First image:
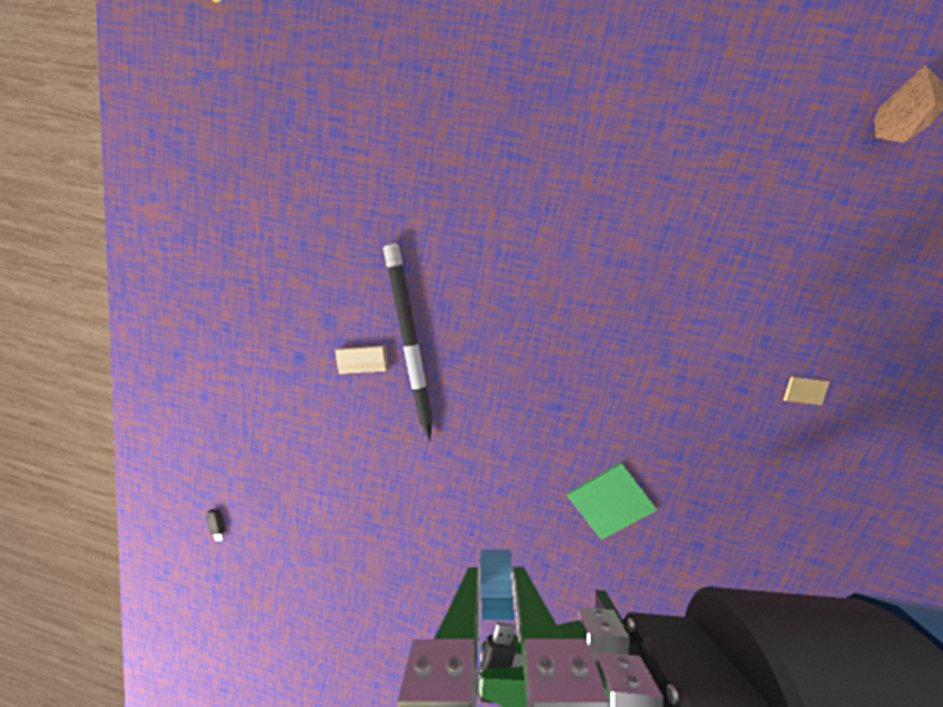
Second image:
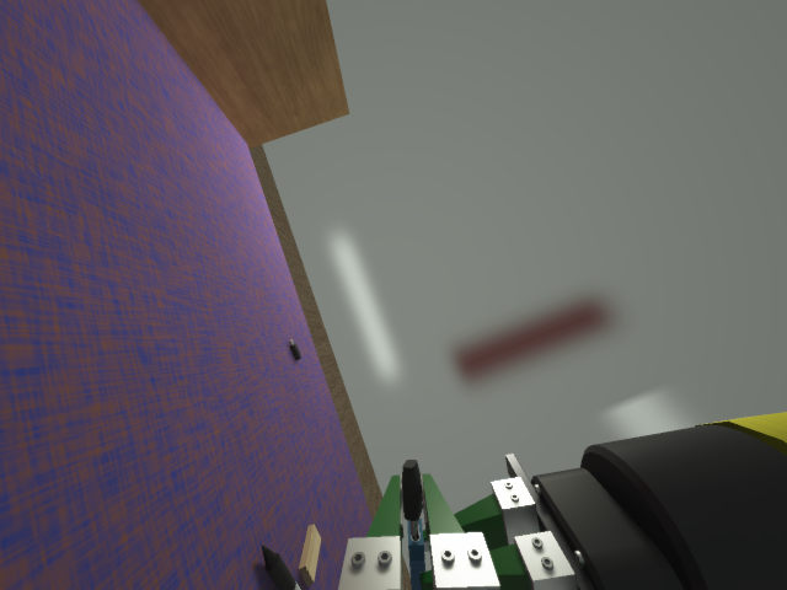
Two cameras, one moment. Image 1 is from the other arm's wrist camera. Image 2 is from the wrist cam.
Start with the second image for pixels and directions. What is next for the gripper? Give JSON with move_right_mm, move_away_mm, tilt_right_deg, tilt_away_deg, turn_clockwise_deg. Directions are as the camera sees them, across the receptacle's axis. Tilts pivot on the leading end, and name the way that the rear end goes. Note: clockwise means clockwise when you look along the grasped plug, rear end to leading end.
{"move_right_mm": 0.1, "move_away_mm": 3.3, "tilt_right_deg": 0, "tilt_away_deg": -18, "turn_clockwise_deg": -15}
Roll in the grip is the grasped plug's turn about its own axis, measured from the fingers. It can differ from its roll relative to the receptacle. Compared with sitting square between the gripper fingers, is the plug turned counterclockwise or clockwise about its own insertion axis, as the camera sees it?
Clockwise
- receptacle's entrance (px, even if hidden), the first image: [497, 614]
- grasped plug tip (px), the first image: [506, 624]
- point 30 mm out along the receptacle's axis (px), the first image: [501, 693]
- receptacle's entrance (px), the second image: [415, 531]
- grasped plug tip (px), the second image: [414, 530]
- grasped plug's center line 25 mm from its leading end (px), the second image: [410, 471]
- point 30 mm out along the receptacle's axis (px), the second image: [411, 473]
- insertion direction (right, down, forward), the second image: [0.07, 0.99, 0.13]
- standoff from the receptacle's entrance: 4.0 mm
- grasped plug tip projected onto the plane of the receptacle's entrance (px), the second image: [415, 538]
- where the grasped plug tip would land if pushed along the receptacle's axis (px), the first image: [505, 614]
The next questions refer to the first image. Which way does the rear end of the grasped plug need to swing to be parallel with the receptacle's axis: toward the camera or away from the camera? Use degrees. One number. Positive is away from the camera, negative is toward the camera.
0
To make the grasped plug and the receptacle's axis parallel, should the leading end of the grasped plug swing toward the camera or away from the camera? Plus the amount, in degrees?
0°
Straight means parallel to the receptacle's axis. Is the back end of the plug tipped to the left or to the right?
left
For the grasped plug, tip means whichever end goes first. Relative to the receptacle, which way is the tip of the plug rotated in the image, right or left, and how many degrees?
Right, 18 degrees
